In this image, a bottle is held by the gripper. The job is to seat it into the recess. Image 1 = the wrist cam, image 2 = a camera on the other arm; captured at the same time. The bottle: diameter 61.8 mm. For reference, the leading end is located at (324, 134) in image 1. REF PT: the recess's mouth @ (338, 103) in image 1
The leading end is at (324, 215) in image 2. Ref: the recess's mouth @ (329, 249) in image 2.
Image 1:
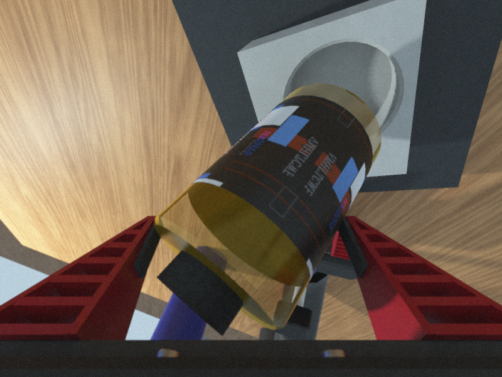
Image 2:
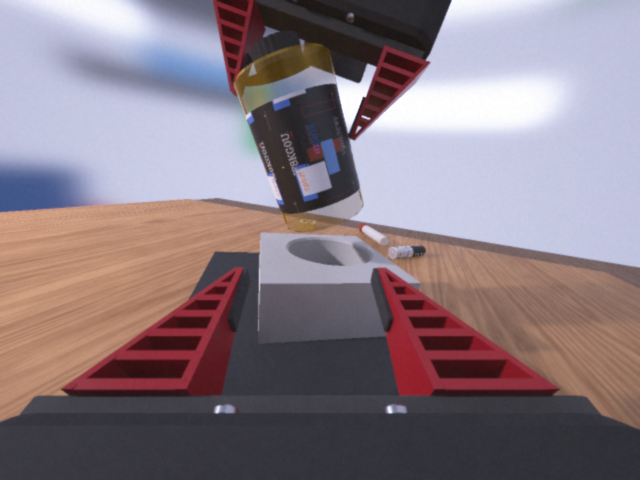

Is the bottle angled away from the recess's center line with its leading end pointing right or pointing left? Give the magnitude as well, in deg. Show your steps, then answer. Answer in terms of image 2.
Leading end at (324, 215)
50 mm back along its center line: (305, 149)
If it were straight, that would be at (332, 146)
The difference has a component of 25.9 px left
At about 1.41 px/mm, that's 25.9 / 1.41 = 18.4 mm
Its rear end leans asin(18.4 / 50) = 22° that way, so its leading end points right
So: Right, 22 degrees
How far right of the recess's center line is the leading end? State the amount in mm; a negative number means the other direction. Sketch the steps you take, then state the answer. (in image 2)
Leading end at (324, 215), recess at (329, 249)
Gap along the axis ≈ 29.0 mm
Pushed straight in, it lands at (320, 250)
Its miss has a component of 8.2 px left
Scale that way ≈ 1.22 px/mm
Offset = 8.2 / 1.22 = 6.7 mm
So: -6.7
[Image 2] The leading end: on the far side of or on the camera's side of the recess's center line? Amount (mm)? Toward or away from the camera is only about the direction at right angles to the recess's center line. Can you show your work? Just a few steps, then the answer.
Image 2: leading end at (324, 215), recess at (329, 249)
Image 1: leading end at (324, 134), recess at (338, 103)
Let g be the gap along the axis, d the offset away from image 2's camera, and s the offset to the right in image 2
s ≈ -6.8 mm
In image 2 it looks 25.4 mm out along the axis: 0.95 g + 0.3 d + 0.01 s = 25.4
In image 1 it looks 15.8 mm out along the axis: 0.37 g - 0.9 d + 0.24 s = 15.8
Solving: g = 29.1 mm, d = -7.4 mm
So: Camera's side, 7.4 mm
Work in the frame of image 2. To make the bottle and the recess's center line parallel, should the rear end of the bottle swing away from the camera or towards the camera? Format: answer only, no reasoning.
Away
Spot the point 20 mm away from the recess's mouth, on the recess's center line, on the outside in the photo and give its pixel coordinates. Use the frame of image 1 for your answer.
(339, 117)
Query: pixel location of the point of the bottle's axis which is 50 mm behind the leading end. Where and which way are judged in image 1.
(279, 191)
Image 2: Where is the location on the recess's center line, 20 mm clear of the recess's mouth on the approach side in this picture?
(332, 225)
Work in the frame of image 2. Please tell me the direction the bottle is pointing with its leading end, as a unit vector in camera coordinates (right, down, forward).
[0.30, 0.88, 0.37]
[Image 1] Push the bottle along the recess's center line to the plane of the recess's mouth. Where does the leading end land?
(325, 113)
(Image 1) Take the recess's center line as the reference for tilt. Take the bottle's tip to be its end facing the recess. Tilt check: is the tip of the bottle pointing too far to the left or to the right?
right
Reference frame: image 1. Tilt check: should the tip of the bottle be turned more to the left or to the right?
left
